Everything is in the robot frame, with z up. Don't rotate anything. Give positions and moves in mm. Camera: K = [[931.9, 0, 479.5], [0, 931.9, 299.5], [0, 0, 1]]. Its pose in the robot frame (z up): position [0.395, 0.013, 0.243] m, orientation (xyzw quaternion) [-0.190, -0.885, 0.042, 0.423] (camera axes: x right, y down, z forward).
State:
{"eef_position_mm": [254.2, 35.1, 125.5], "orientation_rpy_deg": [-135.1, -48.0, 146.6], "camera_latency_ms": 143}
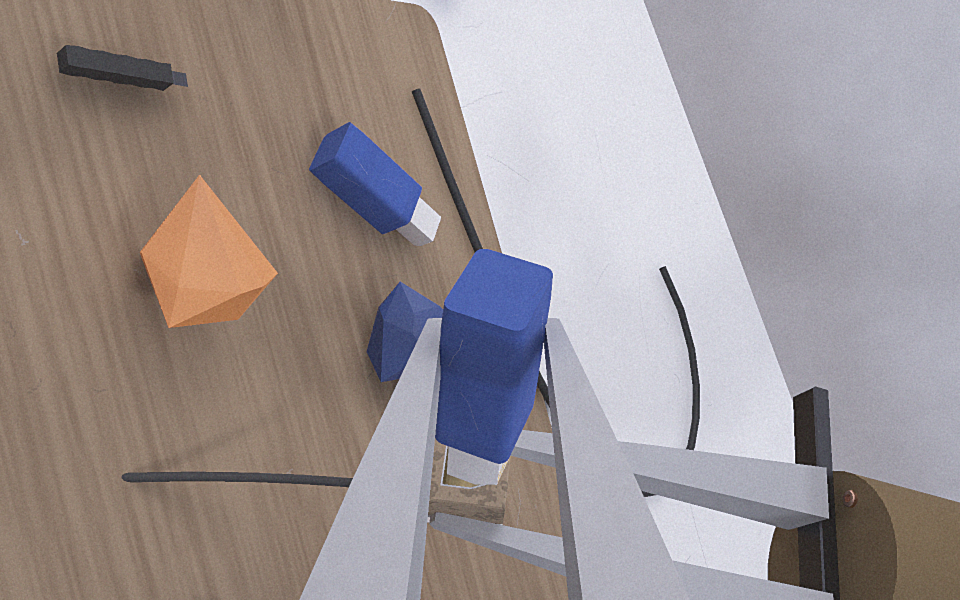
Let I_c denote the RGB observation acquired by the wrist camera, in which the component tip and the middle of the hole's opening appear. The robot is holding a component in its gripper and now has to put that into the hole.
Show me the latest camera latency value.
143 ms
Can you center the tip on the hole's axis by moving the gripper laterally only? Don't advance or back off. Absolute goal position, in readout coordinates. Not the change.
[250.4, 27.7, 123.1]
